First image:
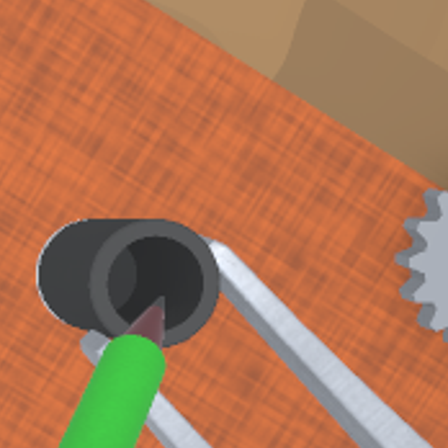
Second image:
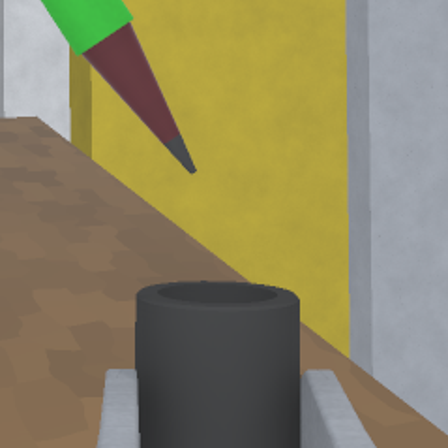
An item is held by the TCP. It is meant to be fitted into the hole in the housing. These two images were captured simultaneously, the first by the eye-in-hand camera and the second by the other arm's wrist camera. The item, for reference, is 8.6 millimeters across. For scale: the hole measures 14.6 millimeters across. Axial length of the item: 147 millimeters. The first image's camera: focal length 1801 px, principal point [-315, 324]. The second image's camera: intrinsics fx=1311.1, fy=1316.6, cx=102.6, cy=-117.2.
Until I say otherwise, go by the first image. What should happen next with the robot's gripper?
Tilt the item's rear end 23° right and 24° up in the image, pivoting on its leading end. Move the item 2 mm right. Then guide it straight in.
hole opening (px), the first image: [155, 284]
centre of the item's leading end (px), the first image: [161, 298]
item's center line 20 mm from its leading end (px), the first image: [133, 363]
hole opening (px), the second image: [217, 293]
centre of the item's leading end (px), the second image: [193, 172]
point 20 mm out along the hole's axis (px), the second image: [216, 125]
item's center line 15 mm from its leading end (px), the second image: [126, 70]
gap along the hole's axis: 14 mm
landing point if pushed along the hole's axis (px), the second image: [193, 292]
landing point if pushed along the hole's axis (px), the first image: [139, 294]
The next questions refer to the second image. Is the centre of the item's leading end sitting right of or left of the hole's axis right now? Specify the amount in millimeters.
3 mm left
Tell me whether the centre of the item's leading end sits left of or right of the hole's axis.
left
